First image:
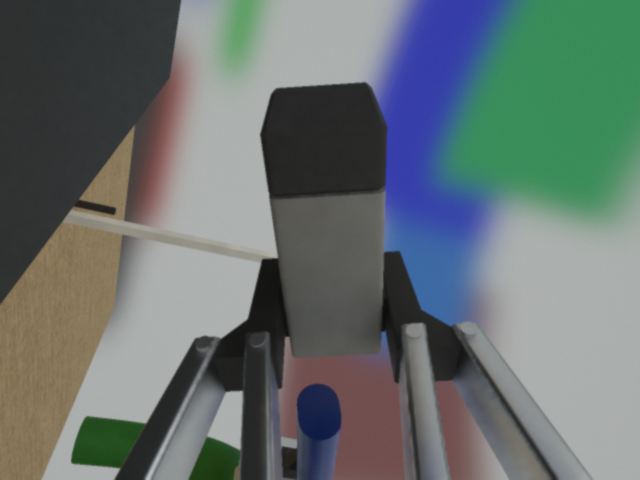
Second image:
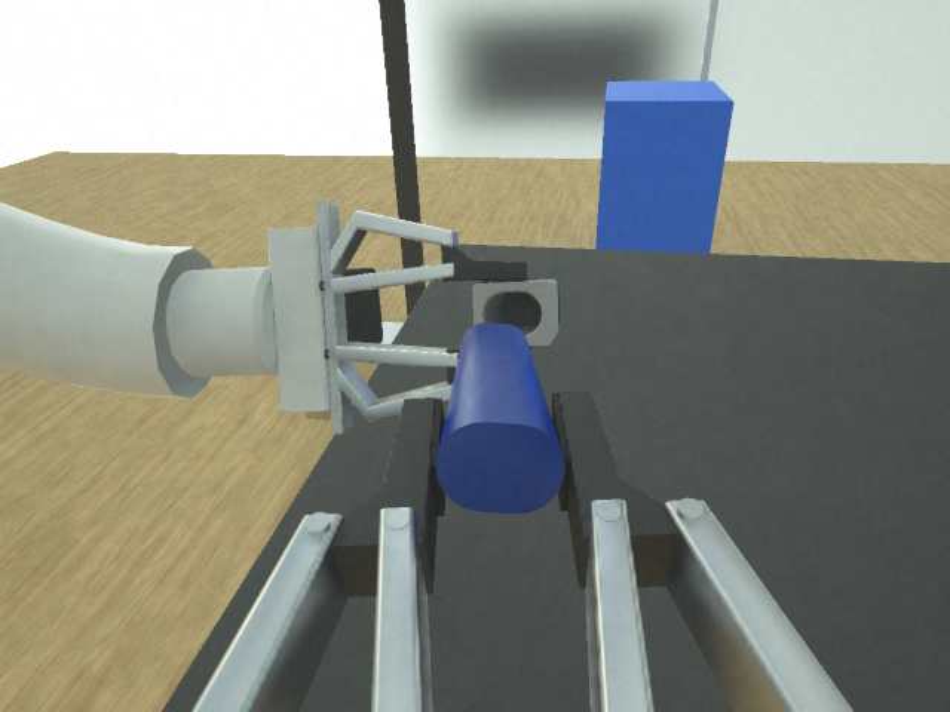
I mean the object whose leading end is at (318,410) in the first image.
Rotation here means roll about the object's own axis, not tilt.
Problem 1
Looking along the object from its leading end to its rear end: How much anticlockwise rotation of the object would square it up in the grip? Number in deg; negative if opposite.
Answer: -6
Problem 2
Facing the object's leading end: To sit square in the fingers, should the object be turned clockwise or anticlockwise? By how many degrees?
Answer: 6° clockwise
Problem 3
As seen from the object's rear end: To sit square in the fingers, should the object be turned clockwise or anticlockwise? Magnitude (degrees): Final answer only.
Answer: 6° anticlockwise
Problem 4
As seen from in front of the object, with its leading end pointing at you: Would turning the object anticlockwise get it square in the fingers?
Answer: No
